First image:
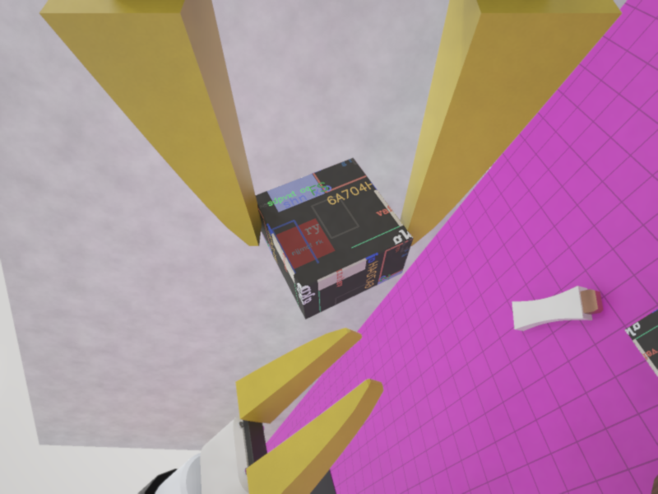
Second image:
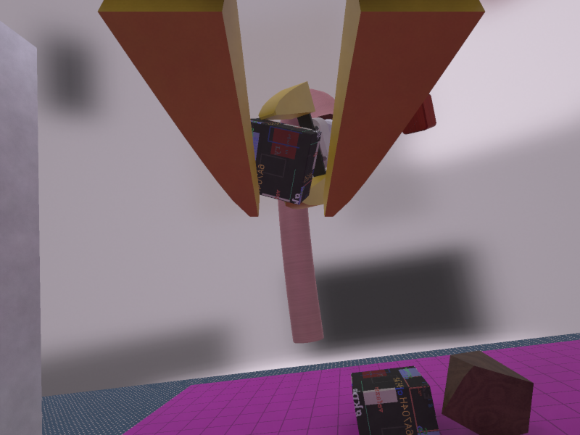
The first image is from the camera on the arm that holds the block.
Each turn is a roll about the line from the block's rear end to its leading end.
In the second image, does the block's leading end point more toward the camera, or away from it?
Toward
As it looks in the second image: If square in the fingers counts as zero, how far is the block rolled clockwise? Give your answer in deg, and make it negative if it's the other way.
+27
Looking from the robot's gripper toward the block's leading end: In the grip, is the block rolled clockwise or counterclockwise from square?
Counterclockwise
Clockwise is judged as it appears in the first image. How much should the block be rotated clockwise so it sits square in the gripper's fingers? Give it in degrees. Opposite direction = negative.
+27
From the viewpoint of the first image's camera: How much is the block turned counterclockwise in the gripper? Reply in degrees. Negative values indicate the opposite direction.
+27
